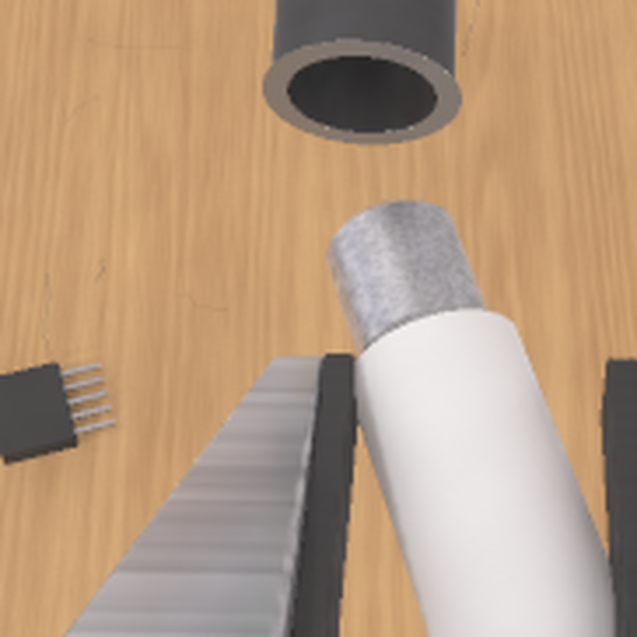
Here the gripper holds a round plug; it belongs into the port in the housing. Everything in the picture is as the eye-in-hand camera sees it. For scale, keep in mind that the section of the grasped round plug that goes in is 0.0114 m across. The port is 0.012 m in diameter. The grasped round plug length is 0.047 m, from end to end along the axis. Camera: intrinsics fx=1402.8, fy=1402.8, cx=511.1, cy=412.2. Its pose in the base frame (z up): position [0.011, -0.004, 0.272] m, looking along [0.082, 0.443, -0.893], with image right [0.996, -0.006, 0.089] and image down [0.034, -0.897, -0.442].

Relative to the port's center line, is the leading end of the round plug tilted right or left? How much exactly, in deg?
18 degrees left

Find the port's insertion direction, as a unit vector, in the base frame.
[0.00, 0.99, 0.15]

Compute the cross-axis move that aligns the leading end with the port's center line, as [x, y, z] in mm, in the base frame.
[-2.1, -1.4, 9.5]

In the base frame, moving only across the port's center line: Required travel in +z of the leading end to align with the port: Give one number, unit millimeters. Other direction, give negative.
9.5

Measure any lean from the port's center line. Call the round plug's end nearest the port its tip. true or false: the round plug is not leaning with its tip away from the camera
false

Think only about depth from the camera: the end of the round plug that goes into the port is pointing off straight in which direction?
Away from the camera

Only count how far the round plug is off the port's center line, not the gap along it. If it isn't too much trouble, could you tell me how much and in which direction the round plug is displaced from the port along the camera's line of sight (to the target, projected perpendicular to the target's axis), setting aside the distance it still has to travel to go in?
9.6 mm away from the camera

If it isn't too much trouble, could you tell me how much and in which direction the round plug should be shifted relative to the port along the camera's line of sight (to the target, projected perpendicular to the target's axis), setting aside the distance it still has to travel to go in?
9.6 mm toward the camera

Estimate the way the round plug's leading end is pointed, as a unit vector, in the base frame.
[-0.31, 0.95, -0.05]

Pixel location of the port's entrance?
x=362, y=96

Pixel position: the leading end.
x=384, y=228

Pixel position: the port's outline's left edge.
x=287, y=91

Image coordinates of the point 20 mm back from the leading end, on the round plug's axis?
x=456, y=425

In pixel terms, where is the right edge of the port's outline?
x=436, y=100

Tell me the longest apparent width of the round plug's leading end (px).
92

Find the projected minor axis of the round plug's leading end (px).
53

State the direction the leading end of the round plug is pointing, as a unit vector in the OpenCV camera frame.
[-0.32, -0.84, 0.44]

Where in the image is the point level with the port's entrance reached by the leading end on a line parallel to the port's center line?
x=387, y=154

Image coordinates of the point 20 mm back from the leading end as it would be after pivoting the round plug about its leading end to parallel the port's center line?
x=376, y=452
